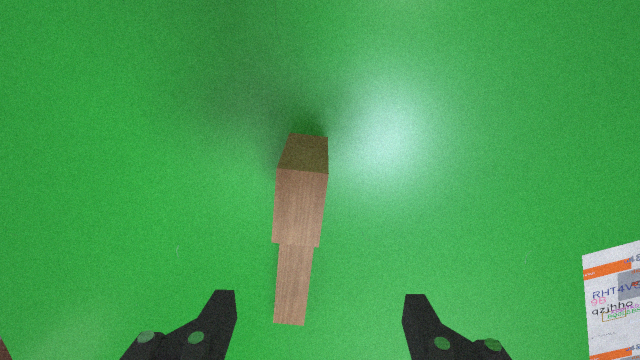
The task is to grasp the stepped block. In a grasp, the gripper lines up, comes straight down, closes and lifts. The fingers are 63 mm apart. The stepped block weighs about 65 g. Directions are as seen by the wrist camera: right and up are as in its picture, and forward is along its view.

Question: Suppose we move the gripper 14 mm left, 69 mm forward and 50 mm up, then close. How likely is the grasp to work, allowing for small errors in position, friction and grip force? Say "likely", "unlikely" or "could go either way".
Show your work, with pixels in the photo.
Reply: Open fingertips: [241, 175] and [349, 177]
Their height above the table: 42 mm
Way in: clear.
The fingers overlap it by 25 mm from their tips.
Width at the pads: 28 mm
Once gripped, the pads press on it head-on.
Weight: about 65 g
Center of mass: [300, 211], 32 mm horizontally from the middle of where it's gripped
The pads can hold that.
Answer: likely
